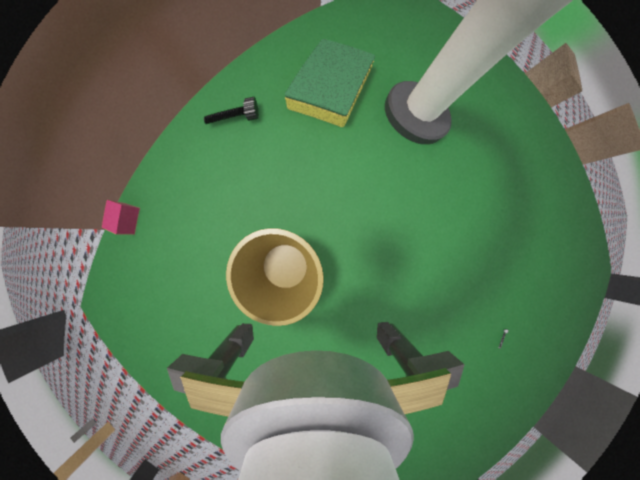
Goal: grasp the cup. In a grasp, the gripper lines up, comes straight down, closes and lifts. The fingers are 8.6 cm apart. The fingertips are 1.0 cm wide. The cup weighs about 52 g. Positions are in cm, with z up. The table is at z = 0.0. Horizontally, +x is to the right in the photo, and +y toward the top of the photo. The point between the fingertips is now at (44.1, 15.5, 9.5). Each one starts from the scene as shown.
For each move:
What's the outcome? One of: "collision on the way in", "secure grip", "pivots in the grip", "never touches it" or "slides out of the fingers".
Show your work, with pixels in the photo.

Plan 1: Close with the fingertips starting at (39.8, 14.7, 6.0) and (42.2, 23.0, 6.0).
Open fingertips: (264, 323) and (290, 225)
Their height above the table: 6.0 cm
Way in: clear.
The fingers overlap it by 1.4 cm from their tips.
Width at the pads: 7.3 cm
Once gripped, the pads press on it head-on.
Weight: about 52 g
Center of mass: (280, 271), 0.1 cm horizontally from the middle of where it's gripped
The pads can hold that.
Answer: secure grip

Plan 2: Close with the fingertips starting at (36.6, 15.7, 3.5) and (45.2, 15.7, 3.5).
Open fingertips: (237, 302) and (325, 304)
Their height above the table: 3.5 cm
Way in: clear.
The fingers overlap it by 3.9 cm from their tips.
They meet a corner or a slope.
That's too steep for friction to hold.
Answer: slides out of the fingers

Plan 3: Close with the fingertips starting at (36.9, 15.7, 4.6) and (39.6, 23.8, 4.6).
Open fingertips: (236, 305) and (263, 216)
Their height above the table: 4.6 cm
Way in: clear.
The fingers overlap it by 2.8 cm from their tips.
They meet a corner or a slope.
That's too steep for friction to hold.
Answer: slides out of the fingers

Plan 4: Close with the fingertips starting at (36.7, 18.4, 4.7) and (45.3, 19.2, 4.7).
Open fingertips: (233, 277) and (328, 269)
Their height above the table: 4.7 cm
Way in: clear.
The fingers overlap it by 2.7 cm from their tips.
Width at the pads: 7.4 cm
Once gripped, the pads press on it about 10° from head-on.
Weight: about 52 g
Center of mass: (280, 271), 0.2 cm horizontally from the middle of where it's gripped
The pads can hold that.
Answer: secure grip

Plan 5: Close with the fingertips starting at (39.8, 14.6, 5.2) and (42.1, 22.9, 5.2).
Open fingertips: (265, 320) and (290, 226)
Their height above the table: 5.2 cm
Way in: clear.
The fingers overlap it by 2.2 cm from their tips.
Width at the pads: 7.3 cm
Once gripped, the pads press on it head-on.
Weight: about 52 g
Center of mass: (280, 271), 0.1 cm horizontally from the middle of where it's gripped
The pads can hold that.
Answer: secure grip

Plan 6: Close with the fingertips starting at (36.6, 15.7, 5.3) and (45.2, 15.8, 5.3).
Open fingertips: (231, 307) and (327, 309)
Their height above the table: 5.3 cm
Way in: clear.
The fingers overlap it by 2.1 cm from their tips.
They meet a corner or a slope.
That's too steep for friction to hold.
Answer: slides out of the fingers

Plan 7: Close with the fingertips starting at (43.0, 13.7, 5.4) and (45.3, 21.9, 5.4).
Open fingertips: (301, 332) and (329, 238)
Their height above the table: 5.4 cm
Way in: clear.
The fingers overlap it by 2.0 cm from their tips.
They meet a corner or a slope.
That's too steep for friction to hold.
Answer: slides out of the fingers

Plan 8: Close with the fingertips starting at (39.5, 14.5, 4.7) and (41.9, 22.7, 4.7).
Open fingertips: (264, 319) and (289, 228)
Their height above the table: 4.7 cm
Way in: clear.
The fingers overlap it by 2.7 cm from their tips.
Width at the pads: 7.2 cm
Once gripped, the pads press on it about 10° from head-on.
Weight: about 52 g
Center of mass: (280, 271), 0.2 cm horizontally from the middle of where it's gripped
The pads can hold that.
Answer: secure grip
